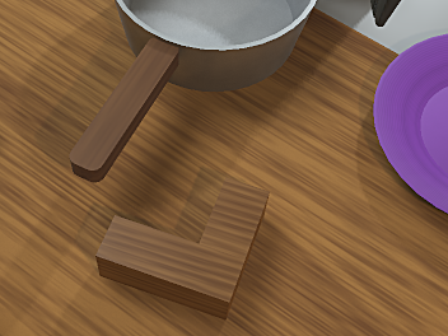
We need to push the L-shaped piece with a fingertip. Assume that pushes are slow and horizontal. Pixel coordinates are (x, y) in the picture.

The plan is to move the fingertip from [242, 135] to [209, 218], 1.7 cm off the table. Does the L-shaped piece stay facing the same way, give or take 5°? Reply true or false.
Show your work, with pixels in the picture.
In the picture, it goes mostly down.
The center of mass is at [194, 252].
The push's line passes through the center of mass.
Pushing down, through the center of mass, slides it with almost no turn.
Answer: true
